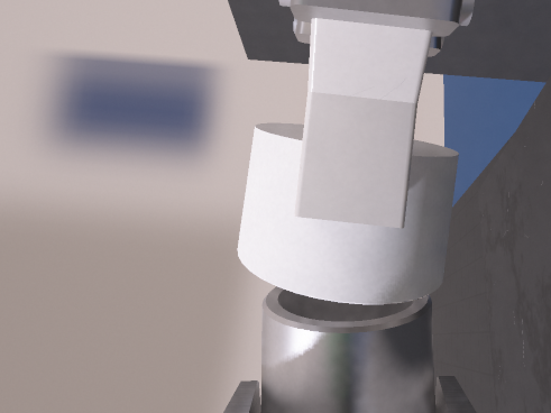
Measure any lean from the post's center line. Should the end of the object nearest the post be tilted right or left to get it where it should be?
right
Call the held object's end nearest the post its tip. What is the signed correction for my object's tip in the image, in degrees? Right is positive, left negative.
8°
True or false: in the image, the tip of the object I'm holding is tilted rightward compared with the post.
False
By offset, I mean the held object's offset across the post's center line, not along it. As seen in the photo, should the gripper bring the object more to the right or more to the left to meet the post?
It should bring it more to the right.
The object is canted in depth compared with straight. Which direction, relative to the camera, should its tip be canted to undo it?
Toward the camera
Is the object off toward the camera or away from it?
toward
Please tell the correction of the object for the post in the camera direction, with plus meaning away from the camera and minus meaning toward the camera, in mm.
+6.1 mm
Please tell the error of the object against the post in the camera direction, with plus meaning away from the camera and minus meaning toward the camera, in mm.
-6.1 mm
